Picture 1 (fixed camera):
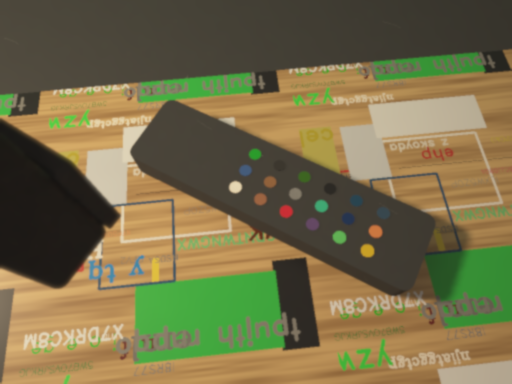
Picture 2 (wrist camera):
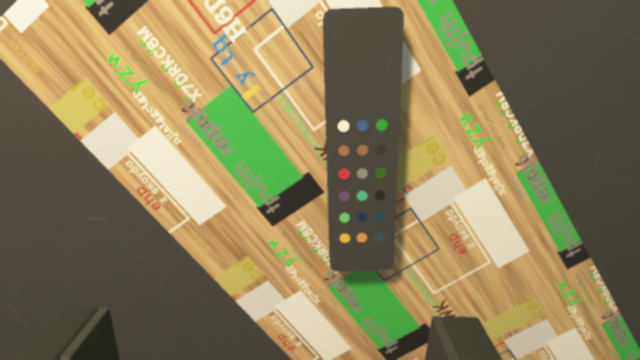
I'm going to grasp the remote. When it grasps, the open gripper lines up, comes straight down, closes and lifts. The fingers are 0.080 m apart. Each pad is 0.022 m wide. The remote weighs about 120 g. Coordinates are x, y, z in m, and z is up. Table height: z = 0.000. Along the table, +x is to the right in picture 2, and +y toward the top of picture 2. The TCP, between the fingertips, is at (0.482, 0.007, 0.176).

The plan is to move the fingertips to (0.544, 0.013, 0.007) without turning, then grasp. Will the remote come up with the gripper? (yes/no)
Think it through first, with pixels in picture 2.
Open fingertips: (332, 145) and (451, 148)
Their height above the table: 0.007 m
Way in: a finger hits the remote at (333, 133).
Answer: no

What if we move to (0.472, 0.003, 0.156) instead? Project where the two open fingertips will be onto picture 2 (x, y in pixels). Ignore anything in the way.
(115, 304) and (373, 311)

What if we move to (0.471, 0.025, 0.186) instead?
(23, 310) and (392, 319)

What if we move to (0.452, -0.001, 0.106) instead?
(130, 235) and (312, 240)

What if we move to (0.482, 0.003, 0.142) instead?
(168, 276) and (399, 282)
